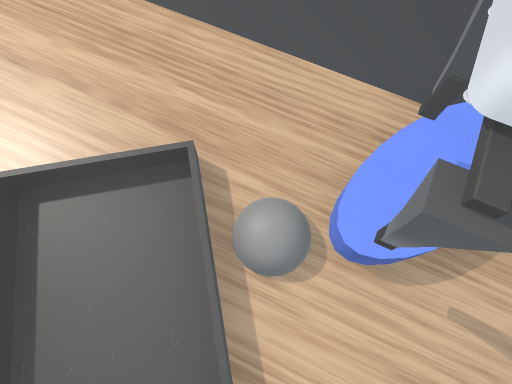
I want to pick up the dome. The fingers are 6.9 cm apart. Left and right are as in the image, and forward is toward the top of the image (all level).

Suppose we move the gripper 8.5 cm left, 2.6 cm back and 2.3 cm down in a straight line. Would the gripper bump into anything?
No.
